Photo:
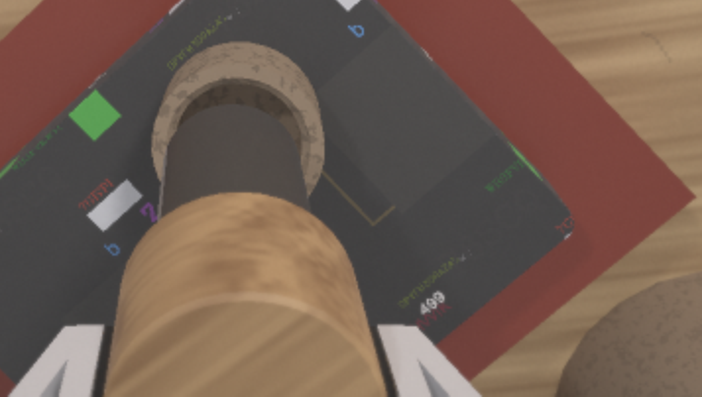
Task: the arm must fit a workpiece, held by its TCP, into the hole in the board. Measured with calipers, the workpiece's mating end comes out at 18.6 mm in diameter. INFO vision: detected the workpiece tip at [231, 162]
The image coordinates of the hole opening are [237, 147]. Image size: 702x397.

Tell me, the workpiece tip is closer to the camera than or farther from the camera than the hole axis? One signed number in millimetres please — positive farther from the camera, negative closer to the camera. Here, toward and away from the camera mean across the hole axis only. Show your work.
Leading end at [231, 162], hole at [237, 147]
Gap along the axis ≈ 14.9 mm
Pushed straight in, it lands at [235, 125]
Its miss has a component of 22.5 px closer to the camera
Scale that way ≈ 6.29 px/mm
Offset = 22.5 / 6.29 = 3.6 mm
Answer: -3.6
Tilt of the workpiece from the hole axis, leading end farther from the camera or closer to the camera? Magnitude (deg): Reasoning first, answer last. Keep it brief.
If it were straight, the workpiece would be seen about 22° from end-on
It's seen about 26° from end-on
Its tail end leans 26 - 22 = 4° farther from the camera, so its leading end points closer to the camera
Answer: Closer, 4°
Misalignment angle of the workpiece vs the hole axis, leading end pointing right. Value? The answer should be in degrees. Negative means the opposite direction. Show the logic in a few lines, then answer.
Leading end at [231, 162]
30 mm back along its center line: [238, 290]
If it were straight, that would be at [220, 271]
The difference has a component of 19.4 px right
At about 9.51 px/mm, that's 19.4 / 9.51 = 2.0 mm
Its tail end leans asin(2.0 / 30) = 4° that way, so its leading end points left
Answer: -4
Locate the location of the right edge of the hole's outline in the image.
[302, 154]
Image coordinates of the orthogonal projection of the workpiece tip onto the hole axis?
[234, 187]
